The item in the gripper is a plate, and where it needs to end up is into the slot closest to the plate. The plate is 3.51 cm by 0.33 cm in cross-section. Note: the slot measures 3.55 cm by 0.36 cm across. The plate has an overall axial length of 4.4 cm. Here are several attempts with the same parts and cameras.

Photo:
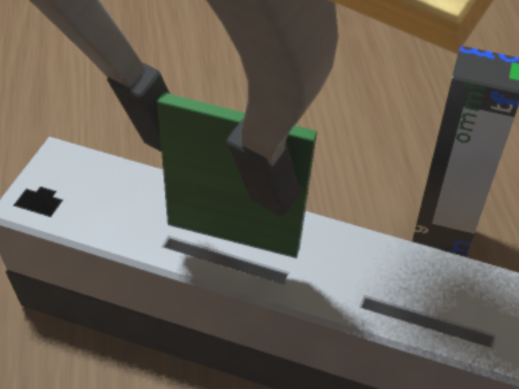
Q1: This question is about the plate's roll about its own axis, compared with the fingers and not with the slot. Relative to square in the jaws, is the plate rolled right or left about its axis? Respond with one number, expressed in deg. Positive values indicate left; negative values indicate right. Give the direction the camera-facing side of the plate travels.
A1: -20
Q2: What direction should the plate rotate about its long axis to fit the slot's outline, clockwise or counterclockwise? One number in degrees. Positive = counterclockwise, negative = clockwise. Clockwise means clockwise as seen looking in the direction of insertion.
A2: -5
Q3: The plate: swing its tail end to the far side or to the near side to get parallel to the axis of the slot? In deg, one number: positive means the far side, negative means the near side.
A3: 1
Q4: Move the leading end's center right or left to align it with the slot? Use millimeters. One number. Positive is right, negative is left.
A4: -2.6
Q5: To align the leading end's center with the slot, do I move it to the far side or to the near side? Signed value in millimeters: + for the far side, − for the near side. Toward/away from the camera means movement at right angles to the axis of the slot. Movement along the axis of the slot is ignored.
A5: 1.5
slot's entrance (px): [225, 259]
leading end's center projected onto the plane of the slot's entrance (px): [235, 263]
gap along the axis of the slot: 11.5 mm

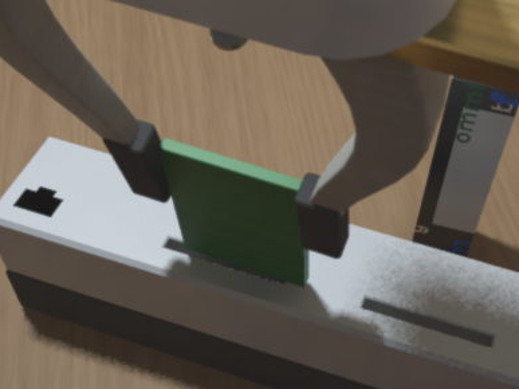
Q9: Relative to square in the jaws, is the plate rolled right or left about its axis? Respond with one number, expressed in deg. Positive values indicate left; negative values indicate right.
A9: 0
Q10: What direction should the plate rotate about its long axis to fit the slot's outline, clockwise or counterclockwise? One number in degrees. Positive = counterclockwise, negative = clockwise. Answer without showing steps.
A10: 2
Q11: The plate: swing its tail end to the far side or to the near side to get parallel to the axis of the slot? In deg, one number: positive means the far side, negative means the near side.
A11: 6
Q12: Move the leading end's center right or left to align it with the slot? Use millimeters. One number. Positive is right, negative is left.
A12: -5.7
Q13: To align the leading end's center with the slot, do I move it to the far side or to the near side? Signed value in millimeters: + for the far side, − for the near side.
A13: 2.7
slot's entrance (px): [225, 259]
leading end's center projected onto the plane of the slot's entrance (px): [246, 266]
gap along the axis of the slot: 1.5 mm

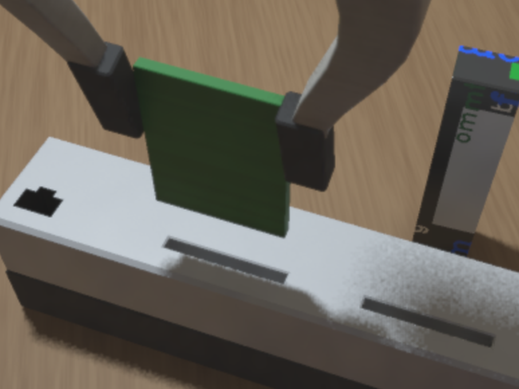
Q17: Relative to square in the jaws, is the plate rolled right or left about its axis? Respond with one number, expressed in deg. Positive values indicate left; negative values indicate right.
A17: 0
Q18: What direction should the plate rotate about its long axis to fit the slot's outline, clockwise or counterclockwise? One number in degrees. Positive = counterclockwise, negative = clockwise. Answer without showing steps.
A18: 0
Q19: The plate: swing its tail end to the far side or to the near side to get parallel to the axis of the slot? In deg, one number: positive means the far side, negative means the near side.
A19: 0
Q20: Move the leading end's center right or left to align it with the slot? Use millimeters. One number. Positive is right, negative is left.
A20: 0.0
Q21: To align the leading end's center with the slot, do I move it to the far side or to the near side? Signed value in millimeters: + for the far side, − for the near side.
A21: 0.0
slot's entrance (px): [225, 259]
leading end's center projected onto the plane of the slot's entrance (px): [225, 259]
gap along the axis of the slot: 19.0 mm

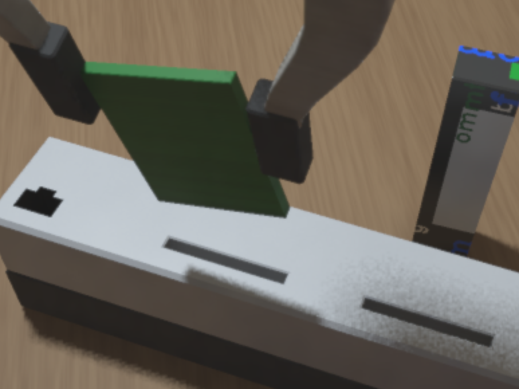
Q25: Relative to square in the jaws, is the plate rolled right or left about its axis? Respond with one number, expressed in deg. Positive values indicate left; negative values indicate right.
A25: -1
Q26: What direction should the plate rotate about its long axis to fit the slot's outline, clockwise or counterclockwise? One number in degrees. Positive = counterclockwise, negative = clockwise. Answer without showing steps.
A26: 0
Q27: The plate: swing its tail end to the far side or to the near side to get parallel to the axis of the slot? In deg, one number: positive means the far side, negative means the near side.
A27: 0
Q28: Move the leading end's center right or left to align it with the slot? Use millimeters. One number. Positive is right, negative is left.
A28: -0.4
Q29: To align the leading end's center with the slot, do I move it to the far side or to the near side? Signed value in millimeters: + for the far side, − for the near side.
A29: 3.1
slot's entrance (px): [225, 259]
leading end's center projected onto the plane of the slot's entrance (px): [227, 268]
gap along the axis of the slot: 26.6 mm

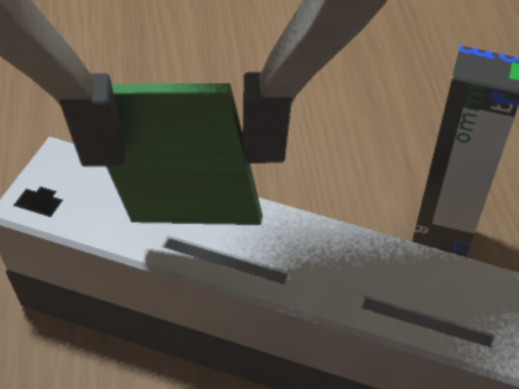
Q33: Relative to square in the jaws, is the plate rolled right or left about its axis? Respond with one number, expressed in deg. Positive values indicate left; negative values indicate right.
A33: 13
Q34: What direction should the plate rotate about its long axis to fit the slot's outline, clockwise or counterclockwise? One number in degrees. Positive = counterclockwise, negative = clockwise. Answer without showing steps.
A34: -12
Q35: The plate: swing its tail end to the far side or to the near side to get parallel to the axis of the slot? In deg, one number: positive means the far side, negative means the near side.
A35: -3
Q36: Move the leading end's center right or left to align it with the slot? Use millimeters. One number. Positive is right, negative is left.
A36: 6.6
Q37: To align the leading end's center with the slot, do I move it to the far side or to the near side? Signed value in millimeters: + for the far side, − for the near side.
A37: -3.4
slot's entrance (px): [225, 259]
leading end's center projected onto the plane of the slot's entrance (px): [200, 252]
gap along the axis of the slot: 14.0 mm

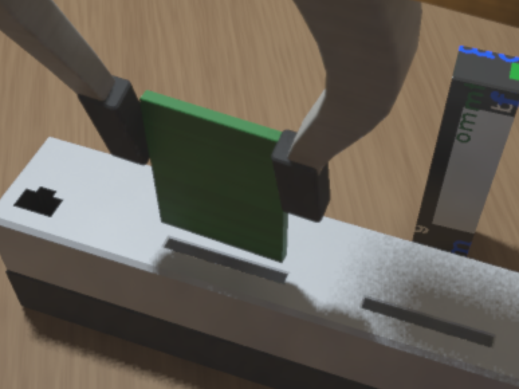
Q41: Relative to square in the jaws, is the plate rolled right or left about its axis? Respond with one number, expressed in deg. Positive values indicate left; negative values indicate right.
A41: 0
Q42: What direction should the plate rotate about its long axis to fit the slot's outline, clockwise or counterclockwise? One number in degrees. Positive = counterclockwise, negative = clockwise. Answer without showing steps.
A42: 2
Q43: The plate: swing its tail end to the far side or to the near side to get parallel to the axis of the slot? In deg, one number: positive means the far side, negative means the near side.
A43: 0
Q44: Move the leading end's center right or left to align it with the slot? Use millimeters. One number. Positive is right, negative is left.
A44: 0.1
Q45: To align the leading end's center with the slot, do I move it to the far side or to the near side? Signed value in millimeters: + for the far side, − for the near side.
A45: 0.0
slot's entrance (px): [225, 259]
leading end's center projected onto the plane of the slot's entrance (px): [224, 259]
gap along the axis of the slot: 9.4 mm

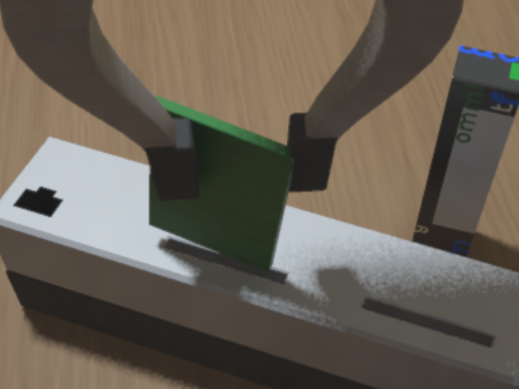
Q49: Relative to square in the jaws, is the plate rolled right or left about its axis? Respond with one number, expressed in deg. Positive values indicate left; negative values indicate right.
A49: 27
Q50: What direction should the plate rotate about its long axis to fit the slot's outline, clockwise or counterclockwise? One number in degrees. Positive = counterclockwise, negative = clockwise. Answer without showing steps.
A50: 1
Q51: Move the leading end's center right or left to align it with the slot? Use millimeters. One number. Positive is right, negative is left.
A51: 3.6
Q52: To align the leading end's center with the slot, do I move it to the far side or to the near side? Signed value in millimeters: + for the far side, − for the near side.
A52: -1.8
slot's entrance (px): [225, 259]
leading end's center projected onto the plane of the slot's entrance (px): [211, 255]
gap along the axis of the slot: 4.8 mm

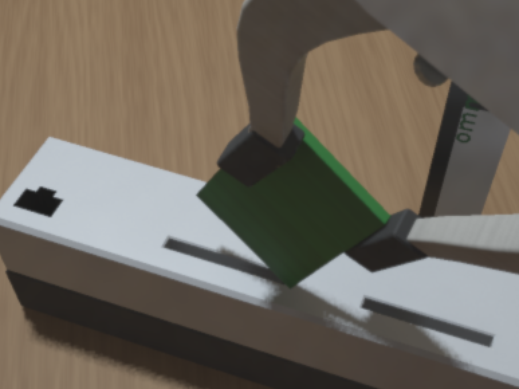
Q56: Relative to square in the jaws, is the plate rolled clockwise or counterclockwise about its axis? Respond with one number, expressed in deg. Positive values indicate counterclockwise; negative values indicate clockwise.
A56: -14
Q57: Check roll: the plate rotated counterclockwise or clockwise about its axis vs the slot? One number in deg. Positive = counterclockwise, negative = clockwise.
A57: -14
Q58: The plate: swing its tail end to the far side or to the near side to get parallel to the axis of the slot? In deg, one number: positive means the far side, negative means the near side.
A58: 14
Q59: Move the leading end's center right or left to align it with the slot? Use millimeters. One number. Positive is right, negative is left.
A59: -6.0
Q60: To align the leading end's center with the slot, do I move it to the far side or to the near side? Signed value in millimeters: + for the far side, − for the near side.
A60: 0.8
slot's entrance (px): [225, 259]
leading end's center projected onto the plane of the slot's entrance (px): [247, 261]
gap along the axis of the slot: 9.7 mm
